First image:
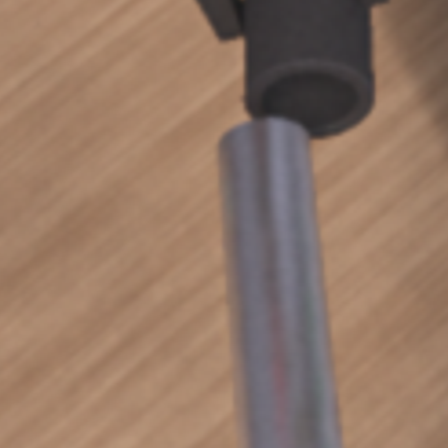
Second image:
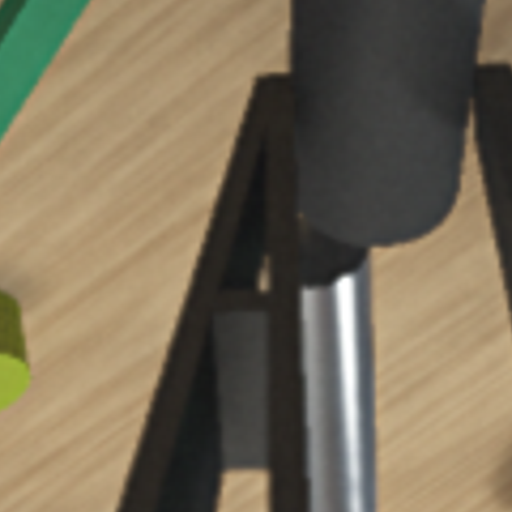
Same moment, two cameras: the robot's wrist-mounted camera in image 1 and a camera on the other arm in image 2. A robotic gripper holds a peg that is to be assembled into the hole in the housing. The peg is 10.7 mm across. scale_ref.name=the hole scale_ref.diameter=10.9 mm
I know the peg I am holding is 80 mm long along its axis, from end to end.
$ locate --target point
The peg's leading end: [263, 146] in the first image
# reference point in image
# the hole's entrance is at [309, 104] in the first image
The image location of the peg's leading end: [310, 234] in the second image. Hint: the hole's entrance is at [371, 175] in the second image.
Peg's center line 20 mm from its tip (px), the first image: [277, 304]
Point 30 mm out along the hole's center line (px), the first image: [312, 340]
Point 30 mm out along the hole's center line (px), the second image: [351, 384]
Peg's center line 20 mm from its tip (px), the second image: [318, 369]
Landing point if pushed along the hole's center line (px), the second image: [313, 189]
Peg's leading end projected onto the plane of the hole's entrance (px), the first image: [263, 103]
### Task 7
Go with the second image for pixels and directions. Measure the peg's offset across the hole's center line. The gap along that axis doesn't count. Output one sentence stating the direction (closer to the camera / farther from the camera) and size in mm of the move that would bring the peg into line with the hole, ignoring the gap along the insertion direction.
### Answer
Move it 2.0 mm farther from the camera.
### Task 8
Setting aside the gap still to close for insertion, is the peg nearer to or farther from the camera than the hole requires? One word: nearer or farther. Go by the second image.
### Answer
nearer
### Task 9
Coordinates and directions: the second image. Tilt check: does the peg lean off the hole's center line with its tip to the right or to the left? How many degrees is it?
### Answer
4° left
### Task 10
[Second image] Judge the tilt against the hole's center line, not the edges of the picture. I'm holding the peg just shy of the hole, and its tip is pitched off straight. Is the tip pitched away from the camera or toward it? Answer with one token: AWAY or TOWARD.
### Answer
TOWARD
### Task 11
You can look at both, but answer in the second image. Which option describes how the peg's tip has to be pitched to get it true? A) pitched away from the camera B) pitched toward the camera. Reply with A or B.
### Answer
A
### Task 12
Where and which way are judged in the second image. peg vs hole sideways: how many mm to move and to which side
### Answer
4.8 mm, right
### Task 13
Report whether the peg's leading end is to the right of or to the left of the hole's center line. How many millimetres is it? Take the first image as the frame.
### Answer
5.2 mm left
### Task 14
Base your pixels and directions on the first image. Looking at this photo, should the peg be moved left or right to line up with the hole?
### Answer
It should be moved right.
